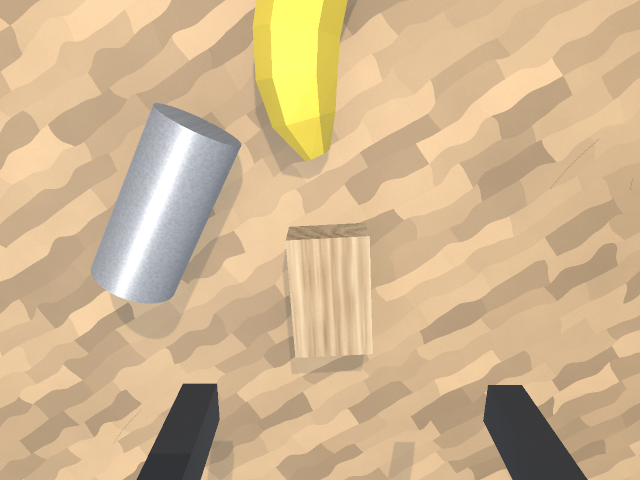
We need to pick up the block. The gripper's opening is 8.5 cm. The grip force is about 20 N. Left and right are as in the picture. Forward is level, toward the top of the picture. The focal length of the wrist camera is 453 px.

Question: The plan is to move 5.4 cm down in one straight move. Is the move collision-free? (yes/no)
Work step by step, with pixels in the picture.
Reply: Path of the gripper's tip: [351, 402] to [343, 321]
Height above the table: 9.1 cm to 3.7 cm
Nothing is in the way.
Answer: yes
